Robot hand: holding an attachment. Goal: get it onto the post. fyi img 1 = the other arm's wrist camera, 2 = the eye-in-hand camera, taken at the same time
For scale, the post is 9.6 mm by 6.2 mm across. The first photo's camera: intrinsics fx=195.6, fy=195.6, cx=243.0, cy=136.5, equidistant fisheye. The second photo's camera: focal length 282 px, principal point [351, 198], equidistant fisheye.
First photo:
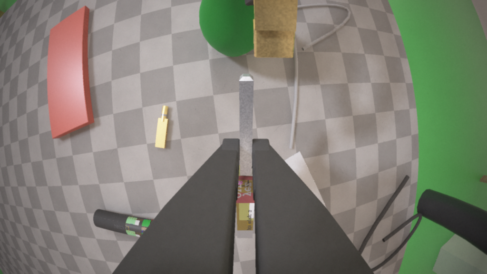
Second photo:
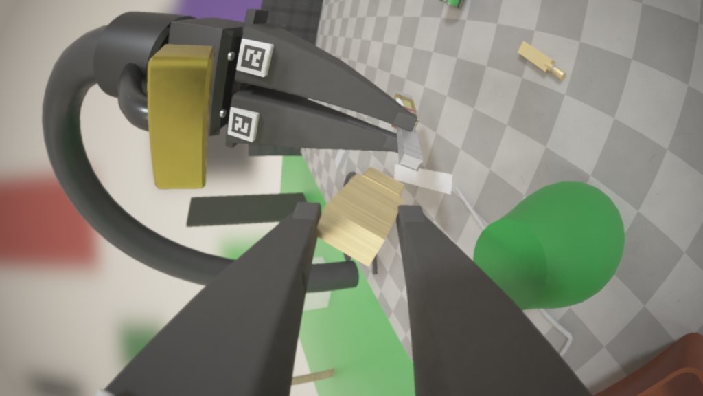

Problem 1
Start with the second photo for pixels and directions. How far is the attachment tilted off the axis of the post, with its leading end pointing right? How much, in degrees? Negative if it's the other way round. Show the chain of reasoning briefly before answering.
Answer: Leading end at [381, 188]
30 mm back along its center line: [357, 223]
If it were straight, that would be at [378, 235]
The difference has a component of 20.7 px left
At about 2.9 px/mm, that's 20.7 / 2.9 = 7.1 mm
Its tail end leans asin(7.1 / 30) = 14° that way, so its leading end points right
Final answer: +14
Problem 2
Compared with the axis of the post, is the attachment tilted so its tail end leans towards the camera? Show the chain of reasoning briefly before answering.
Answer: Leading end at [381, 188]
30 mm back along its center line: [357, 223]
If it were straight, that would be at [378, 235]
The difference has a component of 10.3 px towards the camera
At about 2.21 px/mm, that's 10.3 / 2.21 = 4.7 mm
Its tail end leans asin(4.7 / 30) = 9° that way, so its leading end points away from the camera
Final answer: Yes
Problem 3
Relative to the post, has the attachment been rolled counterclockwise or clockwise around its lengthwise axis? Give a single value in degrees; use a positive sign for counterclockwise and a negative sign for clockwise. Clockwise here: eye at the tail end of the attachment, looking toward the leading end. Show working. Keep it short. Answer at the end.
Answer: Across its leading end, its midline runs from [364, 178] to [398, 197]
Matched to the post, that would run from [364, 179] to [399, 197]
So it's rolled about 1° clockwise
Final answer: -1
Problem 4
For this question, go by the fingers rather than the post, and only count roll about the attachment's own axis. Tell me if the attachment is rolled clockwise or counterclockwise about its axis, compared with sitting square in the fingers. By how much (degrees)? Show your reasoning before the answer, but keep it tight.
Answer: Across its leading end, its midline runs from [364, 178] to [398, 197]
Square in the fingers, that would run from [362, 184] to [400, 191]
So it's rolled about 21° clockwise
Final answer: Clockwise, 21°
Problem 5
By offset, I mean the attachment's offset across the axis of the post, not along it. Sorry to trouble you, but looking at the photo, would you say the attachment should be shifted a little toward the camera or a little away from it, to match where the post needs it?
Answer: toward
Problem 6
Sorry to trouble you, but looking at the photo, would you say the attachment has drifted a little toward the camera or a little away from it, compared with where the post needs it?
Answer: away
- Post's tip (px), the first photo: [246, 75]
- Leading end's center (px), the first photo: [271, 49]
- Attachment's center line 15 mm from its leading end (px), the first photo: [272, 11]
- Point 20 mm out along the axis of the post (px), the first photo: [246, 30]
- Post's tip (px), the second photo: [411, 164]
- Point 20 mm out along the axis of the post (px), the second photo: [414, 188]
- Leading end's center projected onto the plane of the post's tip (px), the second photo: [382, 173]
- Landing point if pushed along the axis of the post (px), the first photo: [270, 80]
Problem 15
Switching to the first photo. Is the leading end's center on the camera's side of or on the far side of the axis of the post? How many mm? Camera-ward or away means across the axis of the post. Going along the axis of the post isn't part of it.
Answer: Camera's side, 10.1 mm
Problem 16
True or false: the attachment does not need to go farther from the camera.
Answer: False
